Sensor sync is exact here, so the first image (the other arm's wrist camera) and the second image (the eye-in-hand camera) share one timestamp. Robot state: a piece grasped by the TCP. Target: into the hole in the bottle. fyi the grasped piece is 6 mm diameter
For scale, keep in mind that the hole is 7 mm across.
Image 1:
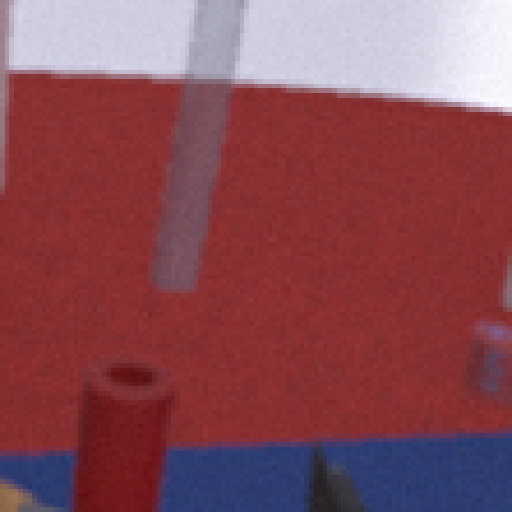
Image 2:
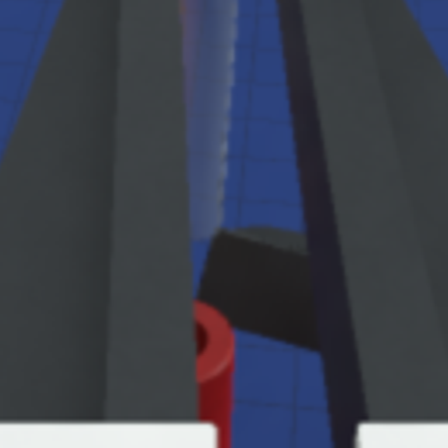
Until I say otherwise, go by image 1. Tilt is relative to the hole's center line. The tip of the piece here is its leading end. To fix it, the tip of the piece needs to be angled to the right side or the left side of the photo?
It needs to be angled to the right side.
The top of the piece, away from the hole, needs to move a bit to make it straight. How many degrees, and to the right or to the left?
3° to the left
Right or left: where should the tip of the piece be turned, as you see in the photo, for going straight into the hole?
right
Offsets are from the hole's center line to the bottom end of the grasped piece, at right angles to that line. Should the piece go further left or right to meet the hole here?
left
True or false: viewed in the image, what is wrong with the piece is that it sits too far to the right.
True
